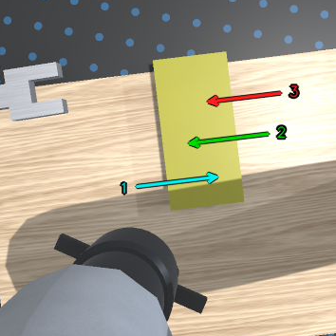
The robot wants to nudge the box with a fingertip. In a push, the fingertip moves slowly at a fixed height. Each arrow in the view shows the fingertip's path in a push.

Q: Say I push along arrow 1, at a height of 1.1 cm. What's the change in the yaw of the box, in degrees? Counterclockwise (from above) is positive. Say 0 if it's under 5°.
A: 33
